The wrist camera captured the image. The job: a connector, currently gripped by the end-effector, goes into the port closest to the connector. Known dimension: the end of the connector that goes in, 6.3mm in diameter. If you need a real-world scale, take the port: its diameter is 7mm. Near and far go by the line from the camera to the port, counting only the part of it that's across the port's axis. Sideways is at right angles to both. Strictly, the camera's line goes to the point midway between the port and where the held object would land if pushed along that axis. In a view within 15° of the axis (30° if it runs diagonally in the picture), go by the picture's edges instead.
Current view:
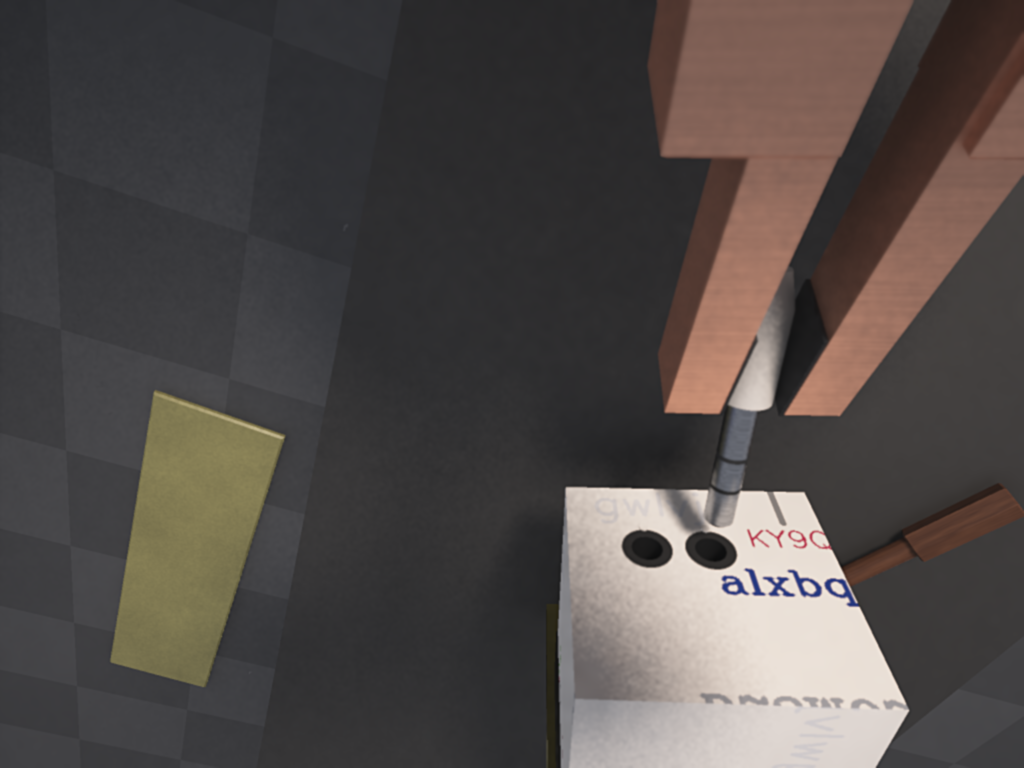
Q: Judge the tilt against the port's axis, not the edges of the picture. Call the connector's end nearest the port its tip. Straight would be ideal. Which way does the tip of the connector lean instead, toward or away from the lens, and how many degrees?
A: Toward the lens, 8°
